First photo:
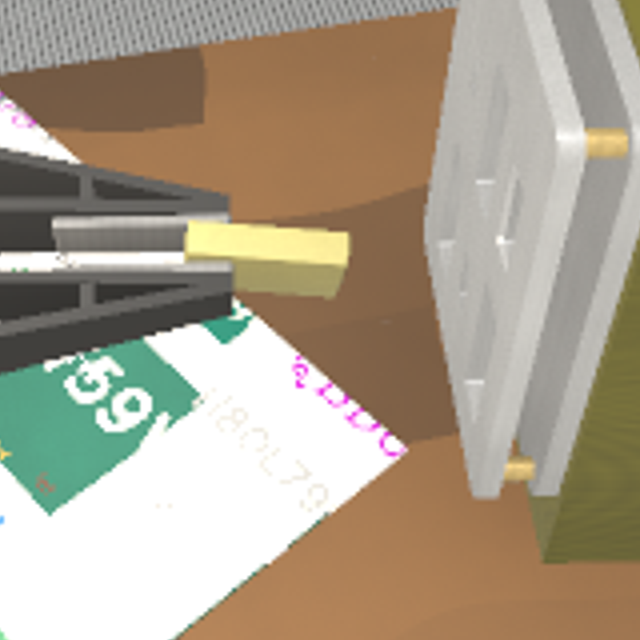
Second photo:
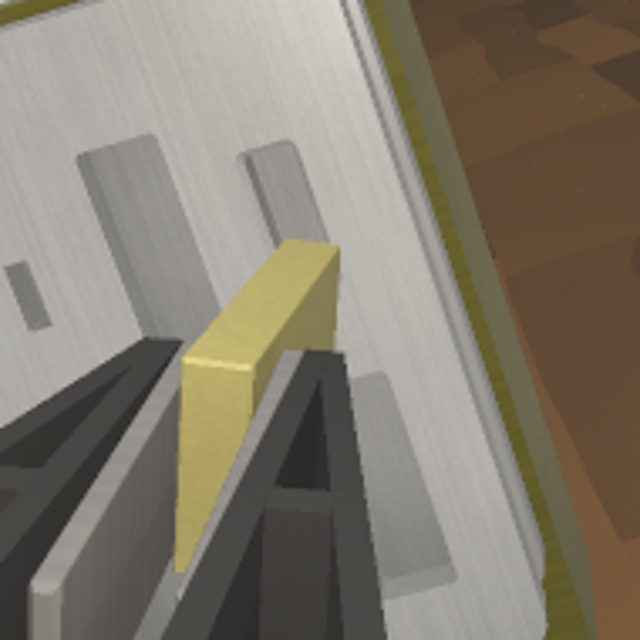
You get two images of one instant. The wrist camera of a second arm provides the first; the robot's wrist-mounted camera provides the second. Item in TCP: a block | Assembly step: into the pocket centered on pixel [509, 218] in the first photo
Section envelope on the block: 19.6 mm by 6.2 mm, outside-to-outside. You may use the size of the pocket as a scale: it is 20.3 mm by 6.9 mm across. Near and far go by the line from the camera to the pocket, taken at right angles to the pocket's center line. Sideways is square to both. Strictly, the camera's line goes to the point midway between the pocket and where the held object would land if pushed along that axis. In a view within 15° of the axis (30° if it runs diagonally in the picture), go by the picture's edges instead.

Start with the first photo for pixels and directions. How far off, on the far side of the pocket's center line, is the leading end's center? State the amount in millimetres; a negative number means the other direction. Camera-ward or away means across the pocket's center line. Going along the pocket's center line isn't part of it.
-3.3
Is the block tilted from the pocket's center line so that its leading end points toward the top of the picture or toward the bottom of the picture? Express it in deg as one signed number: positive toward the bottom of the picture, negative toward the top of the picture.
6
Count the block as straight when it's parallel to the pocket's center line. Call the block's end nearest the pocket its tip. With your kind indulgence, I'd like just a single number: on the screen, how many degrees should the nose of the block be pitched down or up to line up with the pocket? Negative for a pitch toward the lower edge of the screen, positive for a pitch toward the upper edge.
+6°
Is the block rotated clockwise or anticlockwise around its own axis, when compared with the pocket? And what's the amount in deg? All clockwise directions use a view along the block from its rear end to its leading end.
clockwise, 21 deg
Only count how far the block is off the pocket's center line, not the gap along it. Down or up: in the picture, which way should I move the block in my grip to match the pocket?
up
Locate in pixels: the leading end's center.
(342, 266)
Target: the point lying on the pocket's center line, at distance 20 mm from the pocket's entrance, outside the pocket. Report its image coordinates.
(399, 221)
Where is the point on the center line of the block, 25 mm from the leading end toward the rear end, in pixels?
(204, 255)
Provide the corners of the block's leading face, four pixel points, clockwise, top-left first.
(349, 232), (348, 265), (335, 298), (336, 266)
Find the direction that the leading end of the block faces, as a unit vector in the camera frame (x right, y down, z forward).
[1.00, 0.07, -0.05]
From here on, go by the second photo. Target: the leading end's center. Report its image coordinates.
(308, 326)
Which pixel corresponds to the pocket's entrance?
(289, 220)
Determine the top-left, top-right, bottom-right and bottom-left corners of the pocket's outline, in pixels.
(240, 159), (288, 145), (336, 280), (289, 294)
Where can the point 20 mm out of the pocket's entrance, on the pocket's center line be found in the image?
(254, 282)
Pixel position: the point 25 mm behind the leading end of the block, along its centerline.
(226, 450)
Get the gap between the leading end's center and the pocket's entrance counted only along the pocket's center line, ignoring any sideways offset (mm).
31.1 mm
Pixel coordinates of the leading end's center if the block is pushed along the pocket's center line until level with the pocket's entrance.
(351, 221)
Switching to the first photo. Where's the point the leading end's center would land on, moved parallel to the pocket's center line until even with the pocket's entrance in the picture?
(515, 261)
